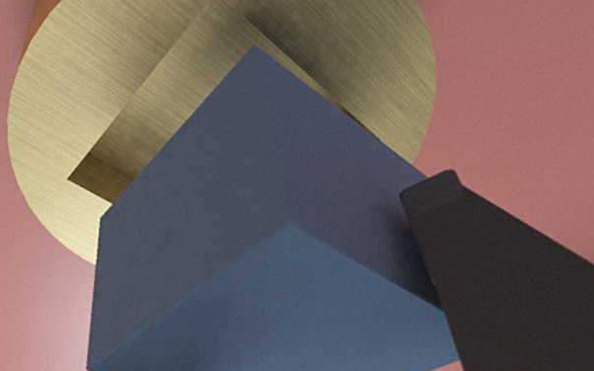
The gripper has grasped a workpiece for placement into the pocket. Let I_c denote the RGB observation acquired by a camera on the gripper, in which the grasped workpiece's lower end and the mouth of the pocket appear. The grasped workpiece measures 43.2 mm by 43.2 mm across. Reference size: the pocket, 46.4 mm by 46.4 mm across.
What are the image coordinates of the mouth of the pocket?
(218, 160)

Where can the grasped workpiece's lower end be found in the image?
(254, 198)

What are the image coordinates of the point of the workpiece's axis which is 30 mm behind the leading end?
(275, 333)

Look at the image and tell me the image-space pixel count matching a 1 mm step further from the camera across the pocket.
3.8

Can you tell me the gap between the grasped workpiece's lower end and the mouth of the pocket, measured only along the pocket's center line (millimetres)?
13.7 mm

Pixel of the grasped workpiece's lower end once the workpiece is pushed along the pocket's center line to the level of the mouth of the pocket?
(244, 153)

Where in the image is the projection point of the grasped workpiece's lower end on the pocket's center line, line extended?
(225, 204)

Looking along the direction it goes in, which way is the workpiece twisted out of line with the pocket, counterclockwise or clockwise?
It's twisted 3° counterclockwise out of line.

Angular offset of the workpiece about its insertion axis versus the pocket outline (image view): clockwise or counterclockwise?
counterclockwise

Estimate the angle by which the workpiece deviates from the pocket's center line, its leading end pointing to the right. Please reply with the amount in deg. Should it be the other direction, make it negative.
+3

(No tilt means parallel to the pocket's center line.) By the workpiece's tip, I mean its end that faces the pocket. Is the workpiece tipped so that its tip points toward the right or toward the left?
Its tip points toward the right.

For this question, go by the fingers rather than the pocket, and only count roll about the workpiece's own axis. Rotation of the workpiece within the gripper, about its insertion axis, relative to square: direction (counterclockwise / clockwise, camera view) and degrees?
counterclockwise, 14°

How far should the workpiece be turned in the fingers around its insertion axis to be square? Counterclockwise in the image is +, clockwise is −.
-14°

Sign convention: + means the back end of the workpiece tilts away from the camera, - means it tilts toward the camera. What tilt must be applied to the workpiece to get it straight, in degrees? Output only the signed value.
-2

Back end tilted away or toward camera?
away

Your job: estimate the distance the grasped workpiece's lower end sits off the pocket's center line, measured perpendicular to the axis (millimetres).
5.5 mm
